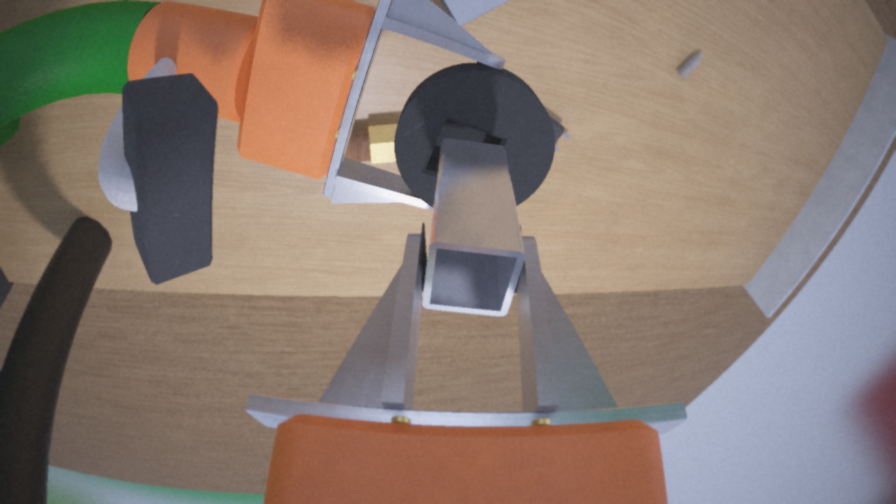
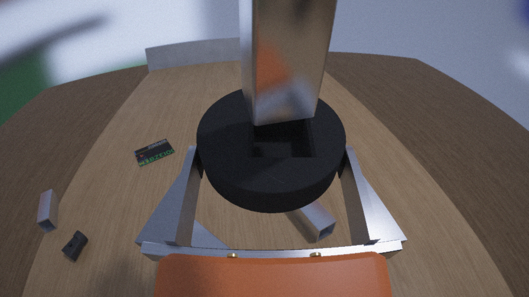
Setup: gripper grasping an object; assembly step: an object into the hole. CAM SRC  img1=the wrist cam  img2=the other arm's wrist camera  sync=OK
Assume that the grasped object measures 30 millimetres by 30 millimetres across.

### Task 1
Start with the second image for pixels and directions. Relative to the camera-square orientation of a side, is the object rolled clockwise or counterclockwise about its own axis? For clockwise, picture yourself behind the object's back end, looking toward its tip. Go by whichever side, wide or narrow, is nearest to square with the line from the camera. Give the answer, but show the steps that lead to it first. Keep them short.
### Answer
Across its tip, its midline runs from (246, 105) to (304, 97)
Square to the camera, that would run from (246, 98) to (306, 103)
So it's rolled about 19° counterclockwise
=> Counterclockwise
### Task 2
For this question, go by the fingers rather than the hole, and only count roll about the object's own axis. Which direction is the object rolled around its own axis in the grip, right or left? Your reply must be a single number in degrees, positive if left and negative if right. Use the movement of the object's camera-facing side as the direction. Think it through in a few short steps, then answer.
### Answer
Across its tip, its midline runs from (246, 105) to (304, 97)
Square in the fingers, that would run from (247, 107) to (303, 95)
So it's rolled about 7° left
=> 7
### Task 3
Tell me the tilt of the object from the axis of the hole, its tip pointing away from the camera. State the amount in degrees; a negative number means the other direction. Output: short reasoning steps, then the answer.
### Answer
If it were straight, the object would be seen about 52° from end-on
It's seen about 51° from end-on
Its back end leans 52 - 51 = 1° towards the camera, so its tip points away from the camera
=> 1
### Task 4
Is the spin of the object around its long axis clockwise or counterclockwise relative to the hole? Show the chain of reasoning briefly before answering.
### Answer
Across its tip, its midline runs from (246, 105) to (304, 97)
Matched to the hole, that would run from (246, 100) to (306, 101)
So it's rolled about 14° counterclockwise
=> Counterclockwise
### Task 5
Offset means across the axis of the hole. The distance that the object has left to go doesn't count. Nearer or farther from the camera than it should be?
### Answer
farther
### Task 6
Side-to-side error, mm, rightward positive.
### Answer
-3.1 mm
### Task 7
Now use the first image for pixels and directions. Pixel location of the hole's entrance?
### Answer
(463, 155)
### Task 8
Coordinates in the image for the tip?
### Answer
(469, 169)
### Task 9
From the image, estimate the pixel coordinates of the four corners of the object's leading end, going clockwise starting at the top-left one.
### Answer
(441, 137), (505, 146), (494, 199), (435, 192)
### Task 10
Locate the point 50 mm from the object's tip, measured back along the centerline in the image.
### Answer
(470, 231)
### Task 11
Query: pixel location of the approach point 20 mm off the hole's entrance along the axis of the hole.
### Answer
(464, 172)
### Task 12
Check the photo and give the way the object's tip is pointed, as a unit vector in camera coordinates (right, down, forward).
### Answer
[0.03, -0.64, 0.77]
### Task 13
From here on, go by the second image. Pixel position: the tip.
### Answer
(276, 100)
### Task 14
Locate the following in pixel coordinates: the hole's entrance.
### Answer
(280, 132)
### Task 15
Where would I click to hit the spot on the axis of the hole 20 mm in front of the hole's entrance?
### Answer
(282, 104)
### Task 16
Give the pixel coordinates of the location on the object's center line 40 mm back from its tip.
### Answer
(282, 24)
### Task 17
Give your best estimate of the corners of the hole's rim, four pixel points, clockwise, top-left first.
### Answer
(253, 114), (305, 114), (312, 154), (251, 154)
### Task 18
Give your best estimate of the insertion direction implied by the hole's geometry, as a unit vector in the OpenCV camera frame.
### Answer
[0.00, 0.65, 0.76]
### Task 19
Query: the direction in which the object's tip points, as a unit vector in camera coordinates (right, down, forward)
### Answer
[-0.03, 0.63, 0.77]
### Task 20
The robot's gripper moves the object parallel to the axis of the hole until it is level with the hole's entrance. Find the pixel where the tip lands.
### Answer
(275, 131)
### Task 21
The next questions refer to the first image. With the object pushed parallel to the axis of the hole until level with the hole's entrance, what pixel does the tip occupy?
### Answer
(467, 151)
